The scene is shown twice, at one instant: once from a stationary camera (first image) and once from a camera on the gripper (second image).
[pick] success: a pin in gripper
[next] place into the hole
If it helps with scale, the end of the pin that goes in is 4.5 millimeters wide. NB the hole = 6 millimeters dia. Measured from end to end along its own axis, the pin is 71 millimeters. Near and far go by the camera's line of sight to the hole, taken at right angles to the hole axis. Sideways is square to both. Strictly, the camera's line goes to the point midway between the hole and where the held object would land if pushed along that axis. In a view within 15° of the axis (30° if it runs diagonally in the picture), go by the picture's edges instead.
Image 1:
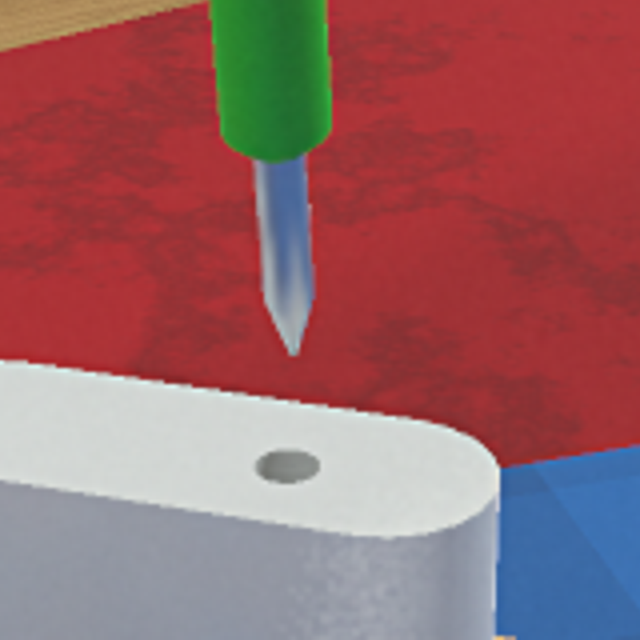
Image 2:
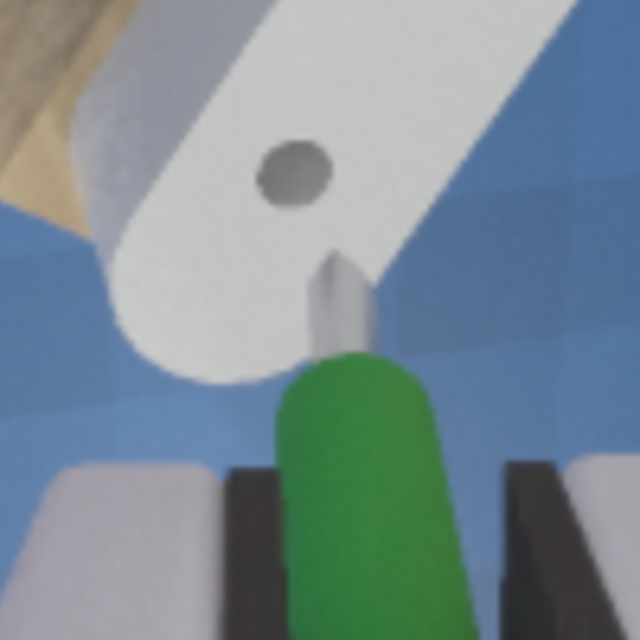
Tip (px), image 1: (293, 353)
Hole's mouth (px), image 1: (287, 466)
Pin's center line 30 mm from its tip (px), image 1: (273, 77)
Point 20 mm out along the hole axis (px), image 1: (291, 259)
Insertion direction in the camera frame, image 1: [-0.04, 0.97, 0.22]
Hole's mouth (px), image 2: (295, 174)
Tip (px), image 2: (334, 252)
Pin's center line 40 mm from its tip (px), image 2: (371, 569)
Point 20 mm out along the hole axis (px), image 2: (370, 317)
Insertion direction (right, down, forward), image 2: [-0.24, -0.39, 0.89]
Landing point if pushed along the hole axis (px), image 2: (295, 178)
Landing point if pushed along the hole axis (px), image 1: (291, 465)
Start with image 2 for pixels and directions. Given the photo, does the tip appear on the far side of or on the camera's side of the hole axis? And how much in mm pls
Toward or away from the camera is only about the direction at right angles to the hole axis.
Far side, 0.3 mm
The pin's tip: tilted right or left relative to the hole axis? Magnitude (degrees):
Right, 8°
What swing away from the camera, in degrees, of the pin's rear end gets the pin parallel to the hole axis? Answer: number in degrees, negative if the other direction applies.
+13
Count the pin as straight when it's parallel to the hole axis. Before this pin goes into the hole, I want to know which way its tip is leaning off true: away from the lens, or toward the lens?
Away from the lens
